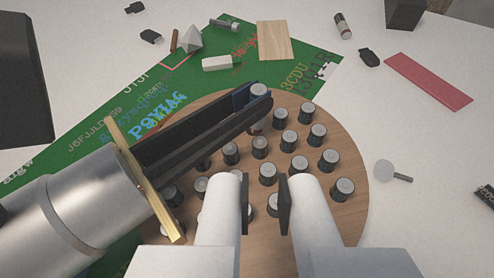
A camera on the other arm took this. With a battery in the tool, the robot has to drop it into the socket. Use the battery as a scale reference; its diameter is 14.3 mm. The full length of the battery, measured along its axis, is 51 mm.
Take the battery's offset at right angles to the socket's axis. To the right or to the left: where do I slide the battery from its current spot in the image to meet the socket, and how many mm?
To the left, 2.9 mm

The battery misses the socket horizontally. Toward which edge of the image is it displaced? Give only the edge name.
right

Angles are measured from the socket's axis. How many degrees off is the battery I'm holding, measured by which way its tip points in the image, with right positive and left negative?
-3°

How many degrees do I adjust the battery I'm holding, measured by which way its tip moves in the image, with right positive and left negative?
3°

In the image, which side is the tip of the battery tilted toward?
Left

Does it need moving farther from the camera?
Yes.

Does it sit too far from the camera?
No.
